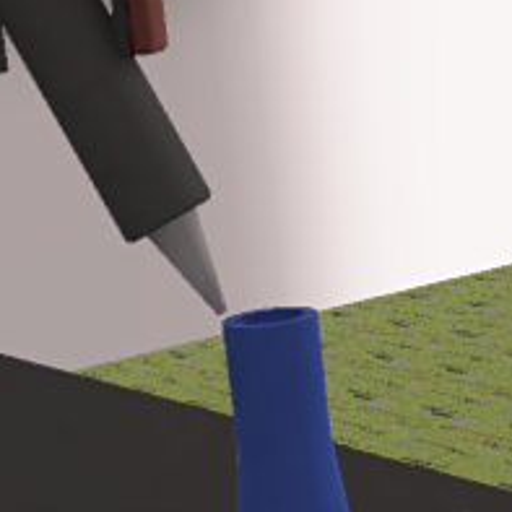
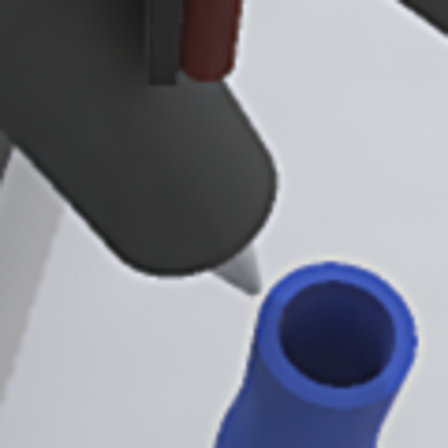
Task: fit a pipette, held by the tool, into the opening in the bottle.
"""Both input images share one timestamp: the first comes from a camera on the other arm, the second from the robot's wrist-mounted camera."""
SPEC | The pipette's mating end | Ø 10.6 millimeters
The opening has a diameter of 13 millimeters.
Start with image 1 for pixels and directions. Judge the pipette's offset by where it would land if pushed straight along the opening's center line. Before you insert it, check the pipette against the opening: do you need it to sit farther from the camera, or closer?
Closer
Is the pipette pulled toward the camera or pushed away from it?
pushed
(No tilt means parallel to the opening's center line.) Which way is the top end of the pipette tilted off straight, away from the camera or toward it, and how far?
Away from the camera, 6 degrees
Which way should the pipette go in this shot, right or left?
It should go right.
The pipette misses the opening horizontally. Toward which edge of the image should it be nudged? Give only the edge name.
right
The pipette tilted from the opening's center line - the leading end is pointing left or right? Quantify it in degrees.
right, 23°
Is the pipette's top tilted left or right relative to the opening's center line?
left
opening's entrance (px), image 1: [269, 316]
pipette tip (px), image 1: [223, 313]
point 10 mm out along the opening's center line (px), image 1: [263, 262]
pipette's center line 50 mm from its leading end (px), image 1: [89, 78]
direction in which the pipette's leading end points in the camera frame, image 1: [0.50, 0.86, 0.07]
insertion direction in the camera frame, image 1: [0.13, 0.97, 0.21]
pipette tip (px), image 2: [253, 287]
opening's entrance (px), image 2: [337, 333]
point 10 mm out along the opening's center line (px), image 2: [350, 295]
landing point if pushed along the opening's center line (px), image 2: [253, 289]
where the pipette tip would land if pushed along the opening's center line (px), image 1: [223, 316]
